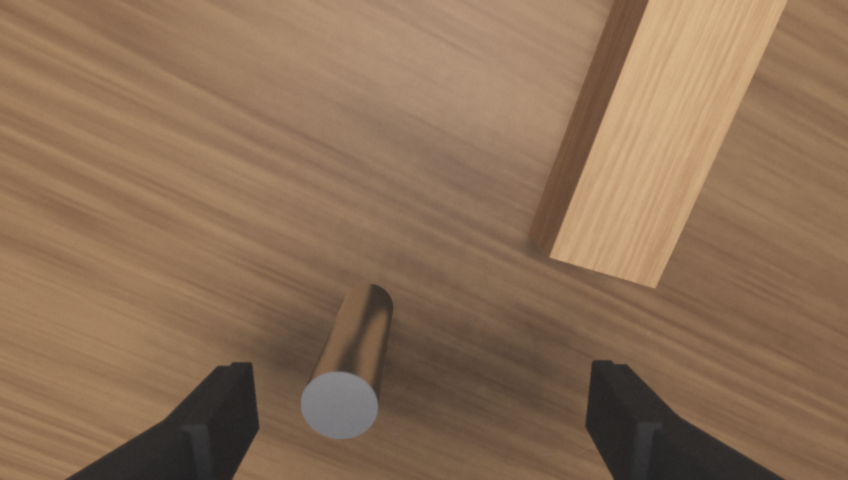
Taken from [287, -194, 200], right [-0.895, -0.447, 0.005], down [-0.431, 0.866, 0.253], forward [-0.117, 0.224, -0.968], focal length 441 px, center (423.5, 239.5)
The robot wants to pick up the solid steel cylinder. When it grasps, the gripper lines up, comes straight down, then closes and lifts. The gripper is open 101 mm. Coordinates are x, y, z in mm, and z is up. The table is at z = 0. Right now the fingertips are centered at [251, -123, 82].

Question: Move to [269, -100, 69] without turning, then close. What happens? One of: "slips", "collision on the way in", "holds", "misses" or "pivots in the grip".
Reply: holds
